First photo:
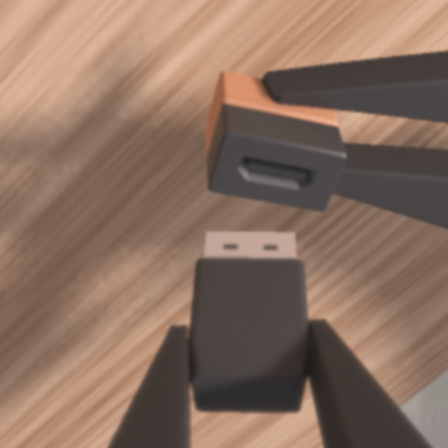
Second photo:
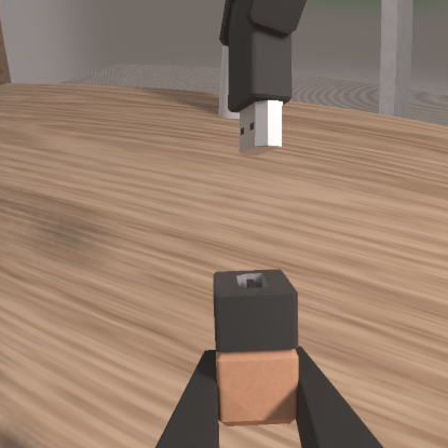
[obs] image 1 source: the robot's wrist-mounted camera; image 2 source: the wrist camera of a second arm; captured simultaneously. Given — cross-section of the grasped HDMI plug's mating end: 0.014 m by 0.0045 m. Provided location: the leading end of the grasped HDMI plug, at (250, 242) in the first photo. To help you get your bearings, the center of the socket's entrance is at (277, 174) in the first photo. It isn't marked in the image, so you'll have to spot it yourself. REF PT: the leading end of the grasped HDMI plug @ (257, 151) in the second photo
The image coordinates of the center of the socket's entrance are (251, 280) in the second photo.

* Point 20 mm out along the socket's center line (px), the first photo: (287, 244)
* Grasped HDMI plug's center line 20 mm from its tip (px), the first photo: (249, 327)
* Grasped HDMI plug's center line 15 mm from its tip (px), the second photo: (258, 77)
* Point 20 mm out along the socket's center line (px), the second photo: (247, 172)
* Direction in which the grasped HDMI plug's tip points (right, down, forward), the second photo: [-0.01, 0.99, 0.14]
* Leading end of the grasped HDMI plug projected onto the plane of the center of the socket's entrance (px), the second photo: (261, 273)
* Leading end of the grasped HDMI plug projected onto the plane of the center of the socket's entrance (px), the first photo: (242, 156)
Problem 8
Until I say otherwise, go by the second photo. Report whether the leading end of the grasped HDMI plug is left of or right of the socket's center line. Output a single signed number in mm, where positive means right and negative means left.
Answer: 2.0
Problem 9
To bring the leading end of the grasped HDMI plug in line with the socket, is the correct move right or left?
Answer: Left
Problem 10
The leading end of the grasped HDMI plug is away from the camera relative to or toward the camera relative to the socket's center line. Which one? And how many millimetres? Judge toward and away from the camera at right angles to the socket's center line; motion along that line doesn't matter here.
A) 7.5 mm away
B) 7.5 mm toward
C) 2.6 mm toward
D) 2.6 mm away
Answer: A
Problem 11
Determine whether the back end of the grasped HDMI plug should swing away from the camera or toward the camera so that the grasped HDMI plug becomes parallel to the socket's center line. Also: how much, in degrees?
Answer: Toward, 5°
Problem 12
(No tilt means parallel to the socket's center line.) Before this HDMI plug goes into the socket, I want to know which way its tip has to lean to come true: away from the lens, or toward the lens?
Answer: Away from the lens
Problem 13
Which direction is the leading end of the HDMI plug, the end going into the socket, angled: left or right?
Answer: left
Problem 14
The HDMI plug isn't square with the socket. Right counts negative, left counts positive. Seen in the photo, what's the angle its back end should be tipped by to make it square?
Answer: 3°
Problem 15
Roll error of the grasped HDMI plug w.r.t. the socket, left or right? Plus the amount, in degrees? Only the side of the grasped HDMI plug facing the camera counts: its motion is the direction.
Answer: Right, 15°
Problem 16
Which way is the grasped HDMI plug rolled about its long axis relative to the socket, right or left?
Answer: Right
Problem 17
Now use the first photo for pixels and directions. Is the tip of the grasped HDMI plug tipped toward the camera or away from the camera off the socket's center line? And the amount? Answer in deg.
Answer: Away, 5°
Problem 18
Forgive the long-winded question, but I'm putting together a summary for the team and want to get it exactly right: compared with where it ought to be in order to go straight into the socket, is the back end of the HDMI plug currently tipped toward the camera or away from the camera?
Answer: Toward
